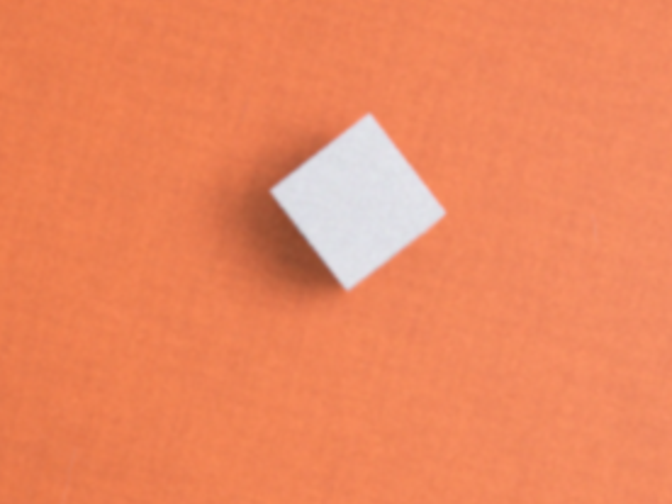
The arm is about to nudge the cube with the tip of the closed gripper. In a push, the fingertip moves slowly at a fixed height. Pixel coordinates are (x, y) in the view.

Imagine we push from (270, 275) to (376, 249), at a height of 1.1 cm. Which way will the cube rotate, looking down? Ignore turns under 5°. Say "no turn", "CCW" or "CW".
CCW
